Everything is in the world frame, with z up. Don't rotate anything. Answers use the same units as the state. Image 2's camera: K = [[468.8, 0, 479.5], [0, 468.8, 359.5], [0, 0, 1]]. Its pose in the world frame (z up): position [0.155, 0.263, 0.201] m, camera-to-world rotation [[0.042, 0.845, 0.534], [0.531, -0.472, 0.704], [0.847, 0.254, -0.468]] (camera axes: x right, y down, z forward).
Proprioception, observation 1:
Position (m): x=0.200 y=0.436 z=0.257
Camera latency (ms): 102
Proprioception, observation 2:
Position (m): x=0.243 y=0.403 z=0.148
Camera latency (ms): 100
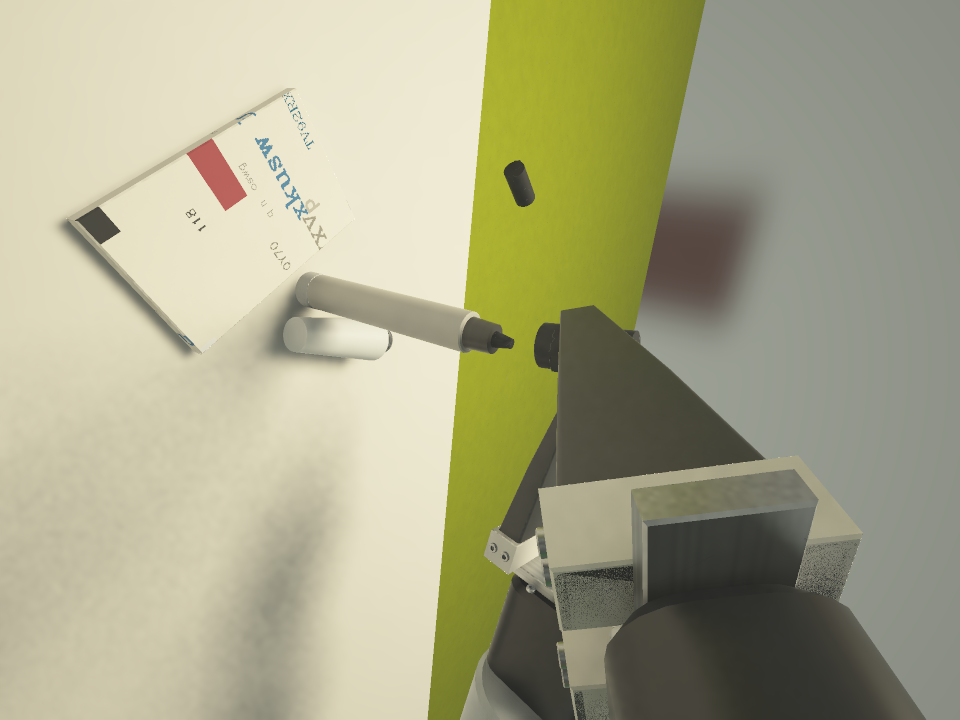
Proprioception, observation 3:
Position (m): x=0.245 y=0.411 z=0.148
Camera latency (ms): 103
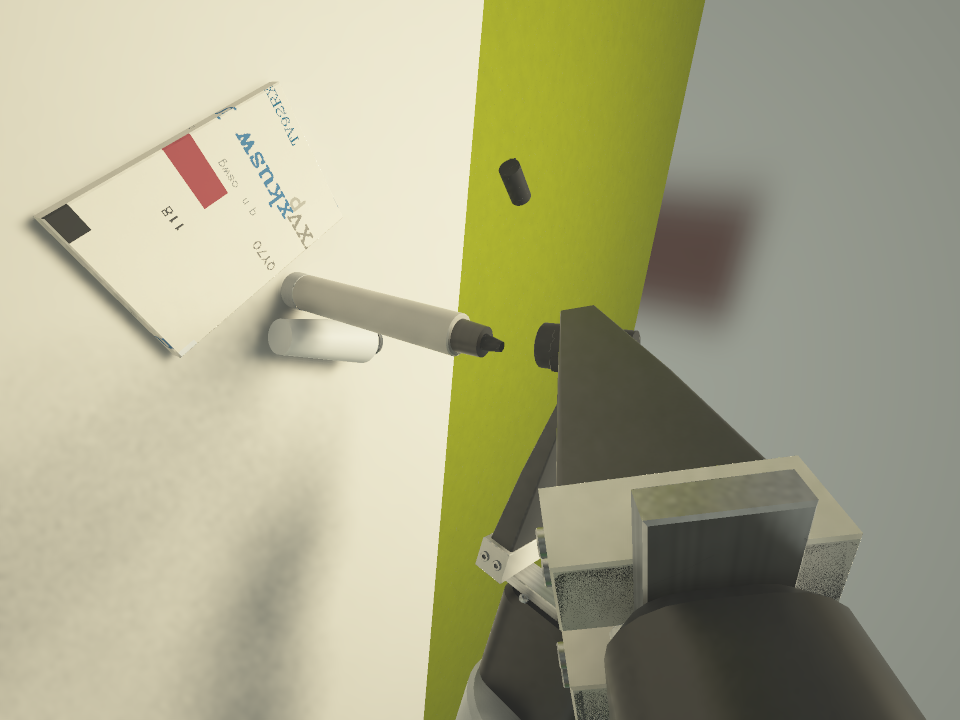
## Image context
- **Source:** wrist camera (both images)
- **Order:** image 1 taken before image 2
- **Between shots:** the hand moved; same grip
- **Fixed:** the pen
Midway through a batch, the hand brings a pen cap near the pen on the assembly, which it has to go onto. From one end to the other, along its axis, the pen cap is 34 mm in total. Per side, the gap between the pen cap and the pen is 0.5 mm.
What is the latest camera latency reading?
103 ms
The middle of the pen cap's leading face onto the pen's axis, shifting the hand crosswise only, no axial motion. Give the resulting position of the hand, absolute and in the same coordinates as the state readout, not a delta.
x=0.246 y=0.404 z=0.148
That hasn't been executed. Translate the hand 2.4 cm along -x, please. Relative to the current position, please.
x=-0.024 y=0.000 z=0.000
